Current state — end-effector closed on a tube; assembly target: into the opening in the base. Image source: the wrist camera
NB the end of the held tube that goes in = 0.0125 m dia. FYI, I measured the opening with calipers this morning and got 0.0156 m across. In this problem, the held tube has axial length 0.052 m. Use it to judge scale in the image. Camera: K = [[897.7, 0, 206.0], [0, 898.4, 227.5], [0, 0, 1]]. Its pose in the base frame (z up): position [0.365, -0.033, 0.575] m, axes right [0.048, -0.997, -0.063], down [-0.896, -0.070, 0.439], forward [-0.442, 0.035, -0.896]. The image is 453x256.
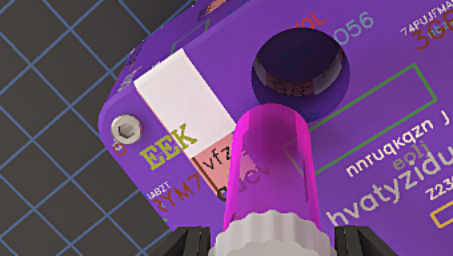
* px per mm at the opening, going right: 6.4
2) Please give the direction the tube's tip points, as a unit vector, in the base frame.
[0.00, 0.00, -1.00]
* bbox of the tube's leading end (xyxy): [236, 105, 306, 170]
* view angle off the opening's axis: 17°
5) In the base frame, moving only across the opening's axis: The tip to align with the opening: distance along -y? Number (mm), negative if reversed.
+3.8
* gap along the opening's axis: 1.4 mm
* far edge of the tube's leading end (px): (273, 170)
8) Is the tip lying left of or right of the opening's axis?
left
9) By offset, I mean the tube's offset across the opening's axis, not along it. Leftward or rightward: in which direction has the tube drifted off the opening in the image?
Leftward
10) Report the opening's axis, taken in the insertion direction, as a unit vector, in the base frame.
[0.00, 0.00, -1.00]
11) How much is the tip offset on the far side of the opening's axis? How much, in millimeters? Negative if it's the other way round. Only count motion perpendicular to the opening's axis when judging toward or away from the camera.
+9.6
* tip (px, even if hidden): (271, 138)
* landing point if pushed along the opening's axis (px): (271, 135)
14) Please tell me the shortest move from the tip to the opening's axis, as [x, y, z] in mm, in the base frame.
[10.2, -3.8, 0.0]
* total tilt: 0°
